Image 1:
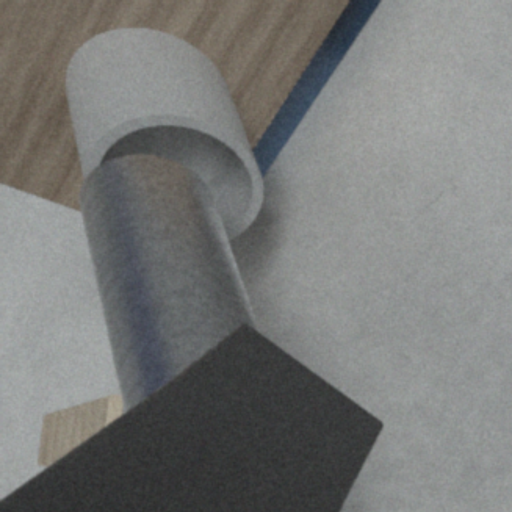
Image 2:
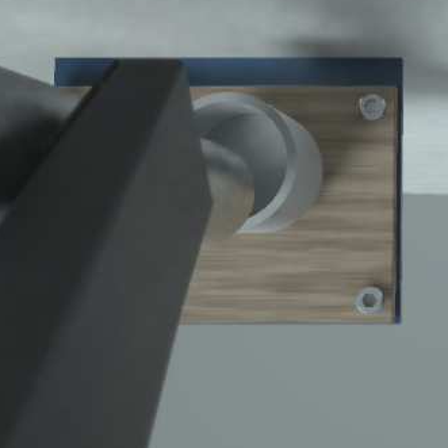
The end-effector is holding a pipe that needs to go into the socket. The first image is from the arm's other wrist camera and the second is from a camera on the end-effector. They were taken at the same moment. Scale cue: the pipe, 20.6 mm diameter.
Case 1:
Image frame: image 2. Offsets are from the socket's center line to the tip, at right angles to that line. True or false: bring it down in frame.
False
